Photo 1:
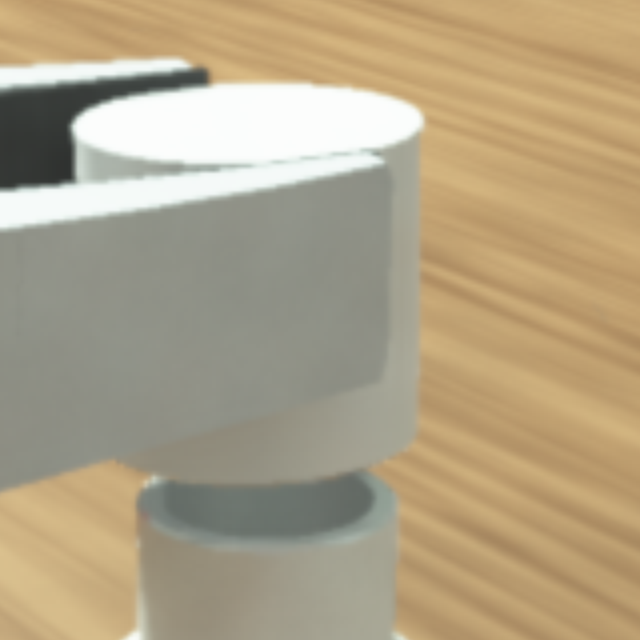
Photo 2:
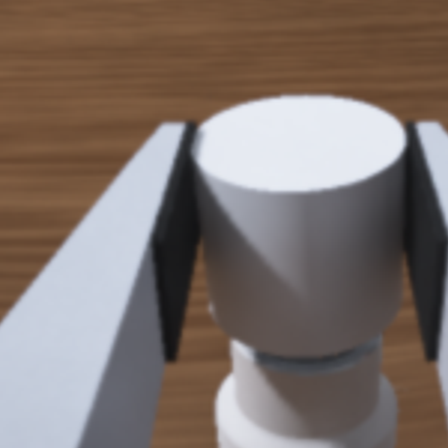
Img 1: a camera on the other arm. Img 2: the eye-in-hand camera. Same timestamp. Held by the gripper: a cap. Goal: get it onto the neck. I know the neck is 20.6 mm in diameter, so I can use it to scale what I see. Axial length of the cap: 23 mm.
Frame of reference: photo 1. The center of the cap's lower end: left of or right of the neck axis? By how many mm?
left, 1.0 mm
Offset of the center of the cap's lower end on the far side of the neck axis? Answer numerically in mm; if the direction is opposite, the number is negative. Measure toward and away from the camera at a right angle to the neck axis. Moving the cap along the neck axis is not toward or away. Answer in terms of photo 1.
-0.3
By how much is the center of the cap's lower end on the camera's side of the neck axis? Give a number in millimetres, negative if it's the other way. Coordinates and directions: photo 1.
0.3
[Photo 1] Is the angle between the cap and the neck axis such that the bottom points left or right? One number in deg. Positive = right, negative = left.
1.5
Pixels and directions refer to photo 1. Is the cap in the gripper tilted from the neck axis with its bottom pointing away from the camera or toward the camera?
toward
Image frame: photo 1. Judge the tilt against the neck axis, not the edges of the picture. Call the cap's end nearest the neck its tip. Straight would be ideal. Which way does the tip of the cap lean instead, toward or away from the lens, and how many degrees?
Toward the lens, 1.8°
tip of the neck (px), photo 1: (267, 496)
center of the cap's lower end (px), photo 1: (255, 431)
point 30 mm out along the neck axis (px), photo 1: (269, 106)
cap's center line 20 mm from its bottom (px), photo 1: (248, 168)
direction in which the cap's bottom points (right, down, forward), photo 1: [0.02, 0.87, 0.49]
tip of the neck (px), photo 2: (307, 323)
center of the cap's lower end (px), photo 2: (305, 296)
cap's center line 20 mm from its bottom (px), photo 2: (299, 163)
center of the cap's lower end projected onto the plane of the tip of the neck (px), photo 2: (305, 328)
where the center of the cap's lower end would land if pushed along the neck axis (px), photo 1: (255, 498)
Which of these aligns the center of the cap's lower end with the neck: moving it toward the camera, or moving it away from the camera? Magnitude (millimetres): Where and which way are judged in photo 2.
away, 1.0 mm
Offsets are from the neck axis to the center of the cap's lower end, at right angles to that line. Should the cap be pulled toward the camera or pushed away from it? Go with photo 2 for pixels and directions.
pushed
